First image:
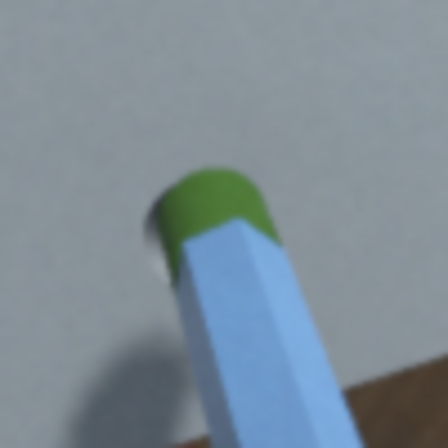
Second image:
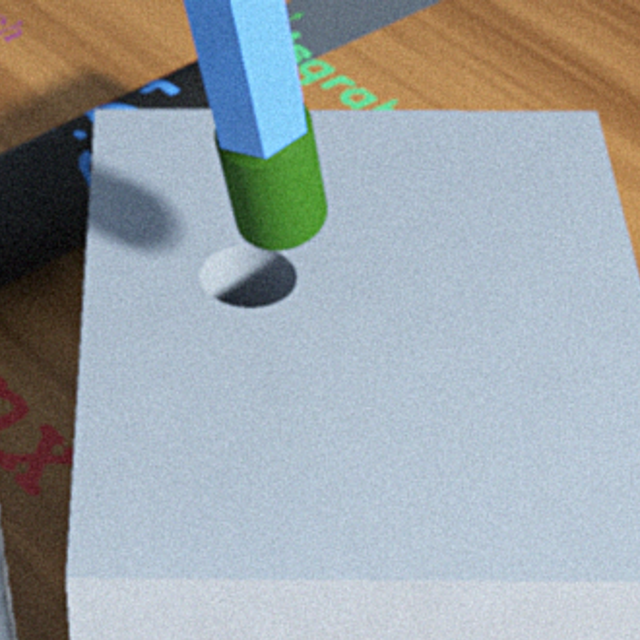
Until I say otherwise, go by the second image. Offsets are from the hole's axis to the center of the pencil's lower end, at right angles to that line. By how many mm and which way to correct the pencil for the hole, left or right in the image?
3 mm left
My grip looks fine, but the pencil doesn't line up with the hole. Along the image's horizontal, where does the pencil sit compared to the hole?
To the right of it.
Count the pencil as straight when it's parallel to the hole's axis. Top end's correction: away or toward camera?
away
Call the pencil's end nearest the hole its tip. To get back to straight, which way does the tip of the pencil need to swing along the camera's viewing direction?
Toward the camera
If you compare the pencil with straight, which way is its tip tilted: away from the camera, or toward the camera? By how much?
Away from the camera, 13 degrees
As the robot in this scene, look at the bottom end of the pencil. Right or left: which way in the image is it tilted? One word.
right
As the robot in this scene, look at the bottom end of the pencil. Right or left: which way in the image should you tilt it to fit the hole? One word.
left
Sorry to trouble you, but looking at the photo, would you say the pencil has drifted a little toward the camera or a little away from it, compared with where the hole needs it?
toward
